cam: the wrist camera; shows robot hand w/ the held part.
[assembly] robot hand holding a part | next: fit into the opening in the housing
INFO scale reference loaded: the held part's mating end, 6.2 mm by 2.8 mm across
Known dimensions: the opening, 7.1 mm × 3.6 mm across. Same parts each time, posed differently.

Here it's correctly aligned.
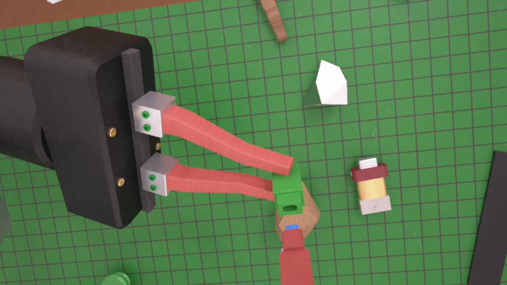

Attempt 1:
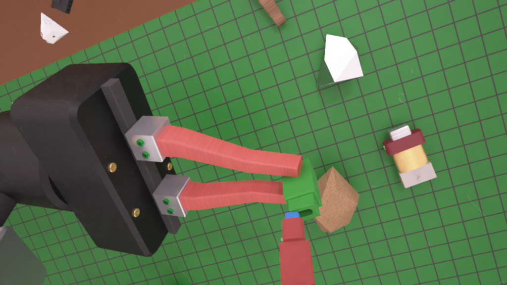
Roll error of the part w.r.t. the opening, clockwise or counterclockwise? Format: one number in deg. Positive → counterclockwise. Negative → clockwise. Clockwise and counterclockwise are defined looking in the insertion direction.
-14.0
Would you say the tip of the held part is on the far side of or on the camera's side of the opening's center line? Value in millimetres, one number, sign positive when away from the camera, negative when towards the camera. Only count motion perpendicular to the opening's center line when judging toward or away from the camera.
-1.1
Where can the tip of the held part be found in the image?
(291,214)
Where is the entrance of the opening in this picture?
(304,213)
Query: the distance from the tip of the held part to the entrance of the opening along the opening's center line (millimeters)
0.6 mm

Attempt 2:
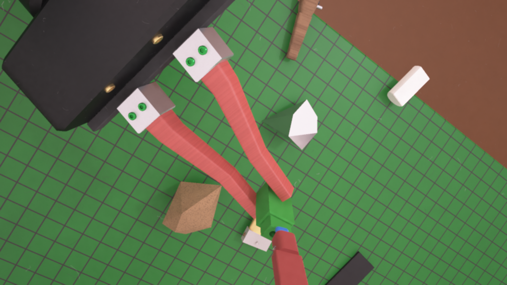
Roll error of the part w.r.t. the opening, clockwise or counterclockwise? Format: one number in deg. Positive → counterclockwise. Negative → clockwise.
12.7
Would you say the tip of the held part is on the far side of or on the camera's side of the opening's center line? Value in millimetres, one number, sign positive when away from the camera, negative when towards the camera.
-4.0
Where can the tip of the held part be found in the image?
(281,229)
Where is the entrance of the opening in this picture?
(276,236)
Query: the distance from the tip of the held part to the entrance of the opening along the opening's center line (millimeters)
0.3 mm

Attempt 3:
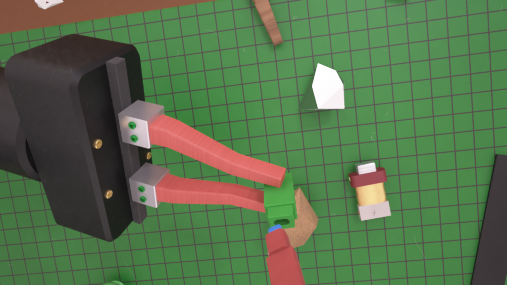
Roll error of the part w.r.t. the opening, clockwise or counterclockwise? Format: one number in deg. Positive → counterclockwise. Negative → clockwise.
16.7
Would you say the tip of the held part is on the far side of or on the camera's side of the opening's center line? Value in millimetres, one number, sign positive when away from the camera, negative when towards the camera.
-1.0
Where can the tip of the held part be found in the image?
(274,228)
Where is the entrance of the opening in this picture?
(281,222)
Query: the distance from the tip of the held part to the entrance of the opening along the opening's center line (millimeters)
4.4 mm

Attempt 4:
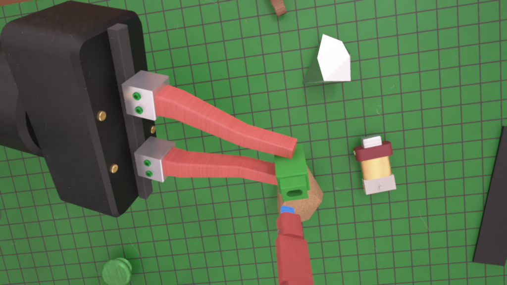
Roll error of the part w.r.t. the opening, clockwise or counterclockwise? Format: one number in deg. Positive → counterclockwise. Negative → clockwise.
-29.9
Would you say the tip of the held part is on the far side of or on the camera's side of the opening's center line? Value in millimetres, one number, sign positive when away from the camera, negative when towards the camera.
0.6
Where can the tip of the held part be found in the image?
(287,208)
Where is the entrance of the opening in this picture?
(294,193)
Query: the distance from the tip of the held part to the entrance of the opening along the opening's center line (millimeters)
8.3 mm

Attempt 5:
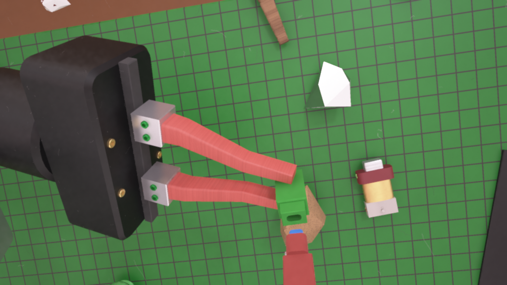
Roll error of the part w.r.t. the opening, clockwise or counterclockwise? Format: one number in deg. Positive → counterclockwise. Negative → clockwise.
-1.5
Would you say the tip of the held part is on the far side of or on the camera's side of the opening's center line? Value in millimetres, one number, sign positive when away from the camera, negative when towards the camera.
1.8
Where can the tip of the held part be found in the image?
(296,231)
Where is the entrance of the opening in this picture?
(294,218)
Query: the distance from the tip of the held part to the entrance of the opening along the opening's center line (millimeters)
6.8 mm

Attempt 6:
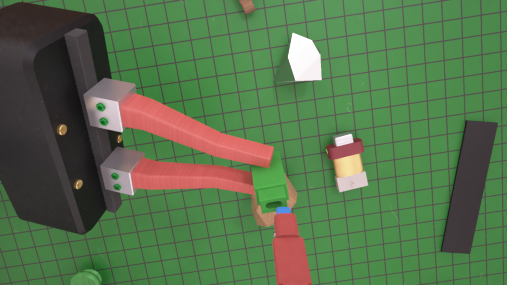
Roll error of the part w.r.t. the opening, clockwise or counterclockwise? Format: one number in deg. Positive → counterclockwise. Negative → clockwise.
-10.7
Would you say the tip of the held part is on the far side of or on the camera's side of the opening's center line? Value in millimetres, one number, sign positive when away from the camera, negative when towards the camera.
1.4
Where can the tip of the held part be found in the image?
(283,209)
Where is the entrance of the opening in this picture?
(274,205)
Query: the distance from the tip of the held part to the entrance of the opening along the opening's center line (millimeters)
1.8 mm

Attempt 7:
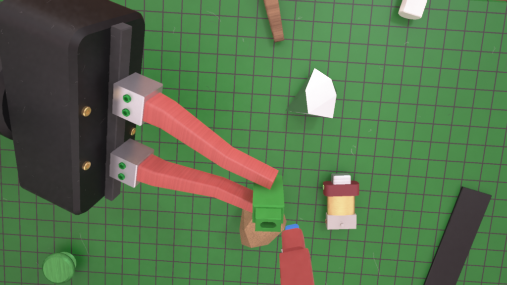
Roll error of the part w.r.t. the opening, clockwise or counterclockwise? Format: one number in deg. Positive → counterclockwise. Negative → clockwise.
17.3
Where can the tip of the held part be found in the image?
(291,226)
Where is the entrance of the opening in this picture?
(268,225)
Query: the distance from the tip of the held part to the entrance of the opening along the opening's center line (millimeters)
0.7 mm
